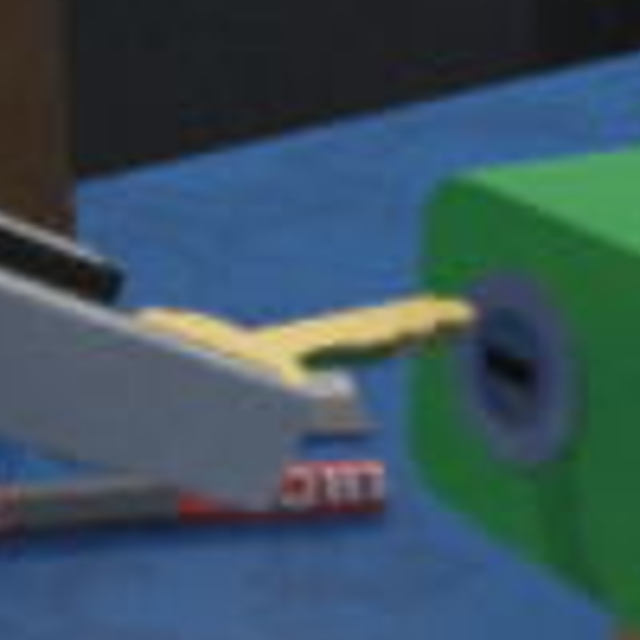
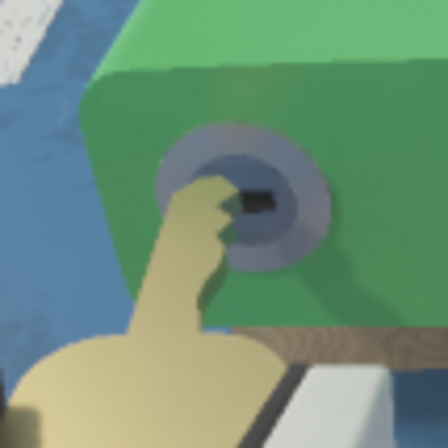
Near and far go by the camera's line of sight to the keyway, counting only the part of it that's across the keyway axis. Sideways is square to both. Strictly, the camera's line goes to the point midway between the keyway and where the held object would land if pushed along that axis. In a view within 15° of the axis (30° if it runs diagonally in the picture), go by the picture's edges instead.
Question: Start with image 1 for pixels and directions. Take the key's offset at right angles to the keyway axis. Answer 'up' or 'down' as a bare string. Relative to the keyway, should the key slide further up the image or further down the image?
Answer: down
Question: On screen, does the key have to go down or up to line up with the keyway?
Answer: Down
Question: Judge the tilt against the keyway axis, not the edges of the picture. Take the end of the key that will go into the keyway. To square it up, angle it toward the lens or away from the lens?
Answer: Toward the lens
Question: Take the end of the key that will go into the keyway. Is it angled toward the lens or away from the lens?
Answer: Away from the lens
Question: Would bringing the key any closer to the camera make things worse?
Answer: Yes
